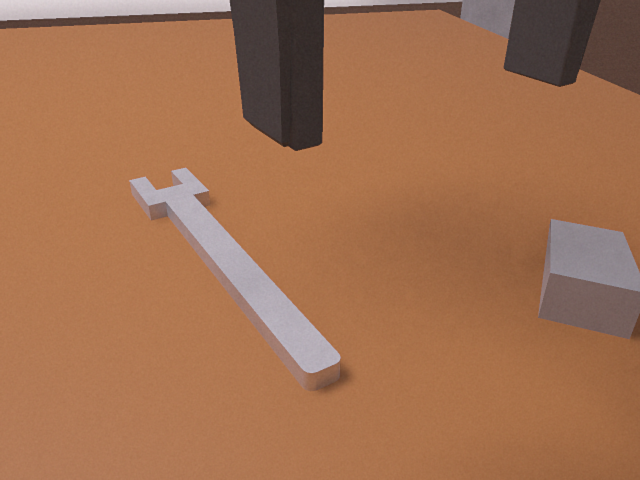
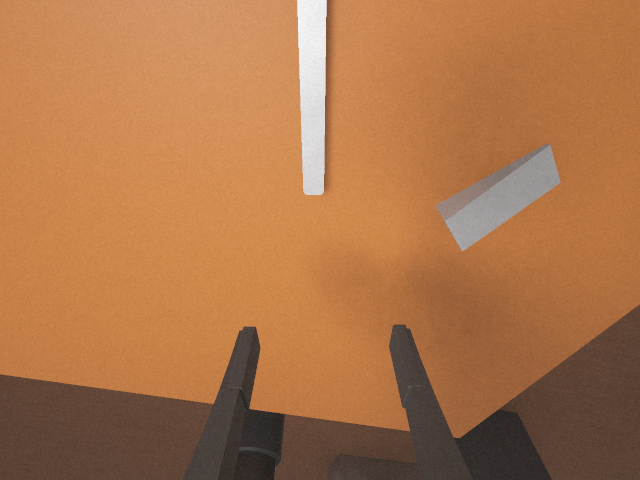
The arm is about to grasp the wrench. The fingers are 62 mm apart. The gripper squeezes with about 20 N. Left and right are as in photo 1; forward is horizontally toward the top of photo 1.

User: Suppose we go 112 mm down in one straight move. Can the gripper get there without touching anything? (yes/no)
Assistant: no
